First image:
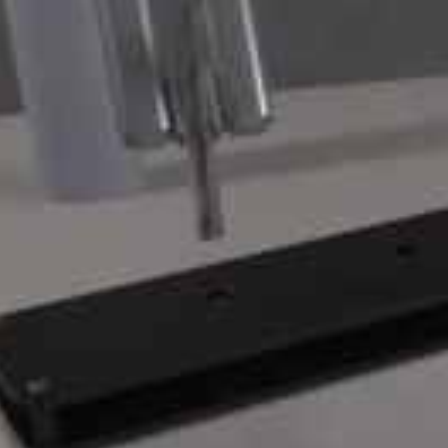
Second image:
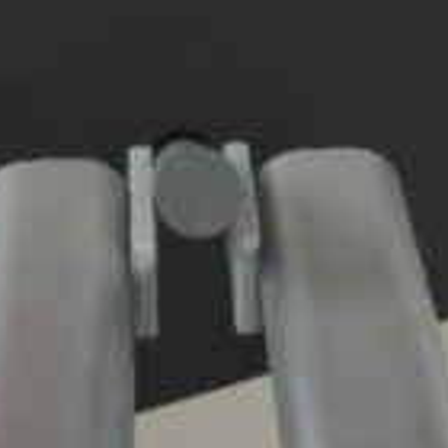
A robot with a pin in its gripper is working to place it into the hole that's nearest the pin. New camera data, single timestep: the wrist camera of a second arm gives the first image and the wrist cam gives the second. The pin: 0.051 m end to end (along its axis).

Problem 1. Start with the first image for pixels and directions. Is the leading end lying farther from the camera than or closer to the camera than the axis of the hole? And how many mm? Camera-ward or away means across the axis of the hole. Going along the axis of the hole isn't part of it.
0 mm
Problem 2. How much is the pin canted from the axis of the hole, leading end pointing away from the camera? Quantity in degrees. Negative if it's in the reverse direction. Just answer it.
0
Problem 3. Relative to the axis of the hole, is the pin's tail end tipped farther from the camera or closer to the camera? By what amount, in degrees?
0°
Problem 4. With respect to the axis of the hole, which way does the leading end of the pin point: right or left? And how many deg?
0°
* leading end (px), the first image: (210, 235)
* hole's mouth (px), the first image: (217, 295)
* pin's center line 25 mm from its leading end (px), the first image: (198, 128)
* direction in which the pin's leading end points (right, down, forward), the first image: [0.10, 0.86, 0.49]
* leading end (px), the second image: (184, 173)
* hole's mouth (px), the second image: (181, 166)
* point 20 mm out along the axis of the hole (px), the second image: (184, 171)
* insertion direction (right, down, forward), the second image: [-0.03, 0.17, 0.98]
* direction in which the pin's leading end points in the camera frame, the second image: [-0.04, 0.17, 0.98]
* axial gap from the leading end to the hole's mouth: 15 mm
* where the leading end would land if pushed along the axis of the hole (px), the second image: (181, 169)
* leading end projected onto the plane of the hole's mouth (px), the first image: (217, 295)
